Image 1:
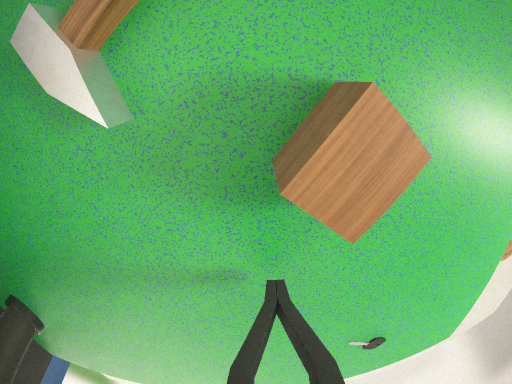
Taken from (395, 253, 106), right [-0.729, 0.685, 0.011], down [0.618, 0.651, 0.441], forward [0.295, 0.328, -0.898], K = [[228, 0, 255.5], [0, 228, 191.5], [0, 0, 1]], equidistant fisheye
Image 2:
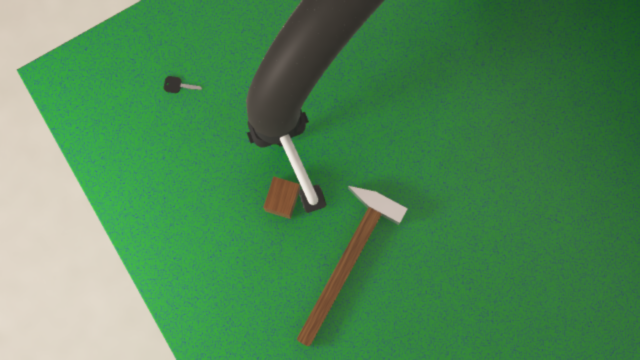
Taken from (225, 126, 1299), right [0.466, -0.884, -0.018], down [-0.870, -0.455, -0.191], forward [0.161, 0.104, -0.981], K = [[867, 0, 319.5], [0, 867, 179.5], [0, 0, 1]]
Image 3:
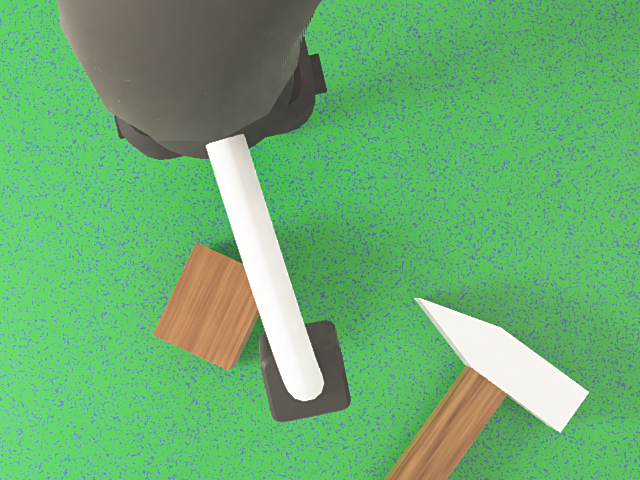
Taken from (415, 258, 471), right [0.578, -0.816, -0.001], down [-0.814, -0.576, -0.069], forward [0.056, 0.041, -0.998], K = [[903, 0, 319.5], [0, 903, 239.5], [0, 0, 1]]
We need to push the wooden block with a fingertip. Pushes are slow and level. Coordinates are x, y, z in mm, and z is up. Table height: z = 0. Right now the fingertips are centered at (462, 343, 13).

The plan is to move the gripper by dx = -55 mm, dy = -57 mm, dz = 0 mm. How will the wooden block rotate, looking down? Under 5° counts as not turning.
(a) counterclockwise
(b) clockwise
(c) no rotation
b
